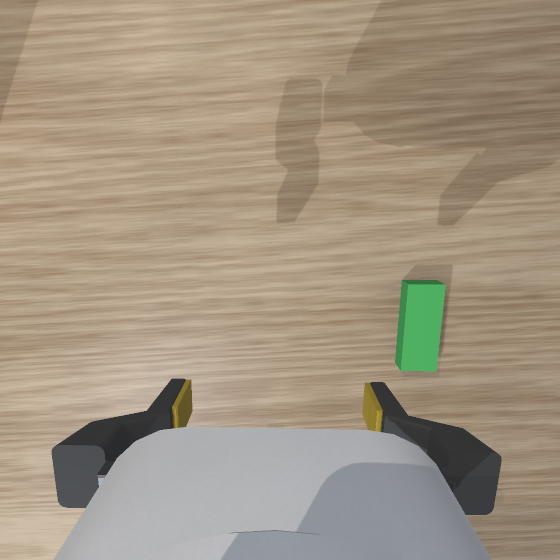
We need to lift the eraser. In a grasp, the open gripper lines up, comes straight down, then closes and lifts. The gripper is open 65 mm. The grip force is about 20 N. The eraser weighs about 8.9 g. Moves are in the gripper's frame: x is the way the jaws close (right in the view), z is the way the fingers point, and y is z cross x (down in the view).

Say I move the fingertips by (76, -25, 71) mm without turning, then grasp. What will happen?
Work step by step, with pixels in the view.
Open fingertips: (358, 289) and (476, 291)
Their height above the table: 7 mm
Way in: clear.
The fingers overlap it by 4 mm from their tips.
Width at the pads: 20 mm
Once gripped, the pads press on it head-on.
Weight: about 8.9 g
Center of mass: (419, 325), 21 mm horizontally from the middle of where it's gripped
The pads can hold that.
Answer: It's held firmly, and lifts cleanly.
